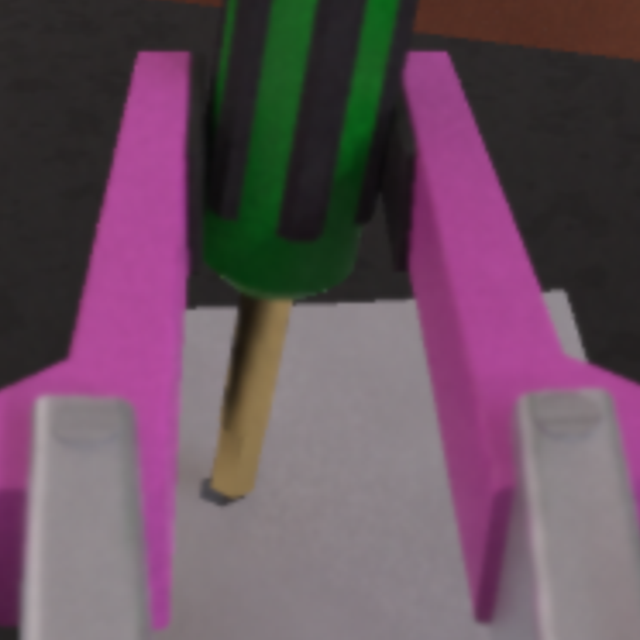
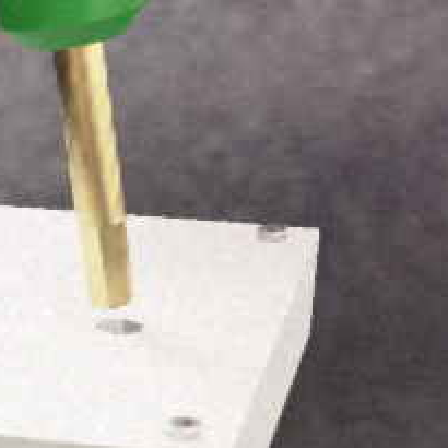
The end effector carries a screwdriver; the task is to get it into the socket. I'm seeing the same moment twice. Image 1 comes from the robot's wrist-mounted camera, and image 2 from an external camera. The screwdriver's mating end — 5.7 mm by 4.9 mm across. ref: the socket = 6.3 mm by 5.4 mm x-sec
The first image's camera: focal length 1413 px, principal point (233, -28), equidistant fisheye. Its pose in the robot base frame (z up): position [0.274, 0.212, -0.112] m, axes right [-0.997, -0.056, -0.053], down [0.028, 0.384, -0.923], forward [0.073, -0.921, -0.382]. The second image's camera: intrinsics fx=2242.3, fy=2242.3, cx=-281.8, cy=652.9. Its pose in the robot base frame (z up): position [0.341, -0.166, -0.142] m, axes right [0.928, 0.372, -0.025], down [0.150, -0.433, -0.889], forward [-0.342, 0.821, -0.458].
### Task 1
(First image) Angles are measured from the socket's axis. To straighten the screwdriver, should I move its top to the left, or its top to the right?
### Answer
Top to the left

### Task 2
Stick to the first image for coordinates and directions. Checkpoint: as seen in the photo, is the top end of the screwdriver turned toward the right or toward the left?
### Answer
right

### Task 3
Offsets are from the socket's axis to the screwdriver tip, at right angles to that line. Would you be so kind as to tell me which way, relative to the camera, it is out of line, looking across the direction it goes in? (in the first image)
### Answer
Toward the camera

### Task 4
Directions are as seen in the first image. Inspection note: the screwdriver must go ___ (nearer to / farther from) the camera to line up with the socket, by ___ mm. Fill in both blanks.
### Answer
Farther from, 2 mm
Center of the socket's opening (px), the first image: (223, 488)
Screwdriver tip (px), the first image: (231, 483)
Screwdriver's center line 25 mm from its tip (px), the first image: (262, 317)
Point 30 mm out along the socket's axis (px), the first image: (207, 287)
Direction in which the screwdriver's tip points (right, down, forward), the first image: [-0.13, 0.92, 0.38]
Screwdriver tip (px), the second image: (112, 303)
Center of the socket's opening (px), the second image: (119, 326)
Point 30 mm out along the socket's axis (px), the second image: (134, 71)
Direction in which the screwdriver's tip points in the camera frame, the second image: [0.20, 0.90, 0.39]
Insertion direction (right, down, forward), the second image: [0.03, 0.89, 0.46]
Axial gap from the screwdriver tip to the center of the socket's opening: 2 mm
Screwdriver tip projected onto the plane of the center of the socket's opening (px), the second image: (111, 321)
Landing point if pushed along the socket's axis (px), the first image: (232, 497)

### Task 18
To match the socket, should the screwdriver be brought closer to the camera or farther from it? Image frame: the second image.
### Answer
Closer

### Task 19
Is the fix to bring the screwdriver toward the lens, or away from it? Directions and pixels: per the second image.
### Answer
Toward the lens, 2 mm.
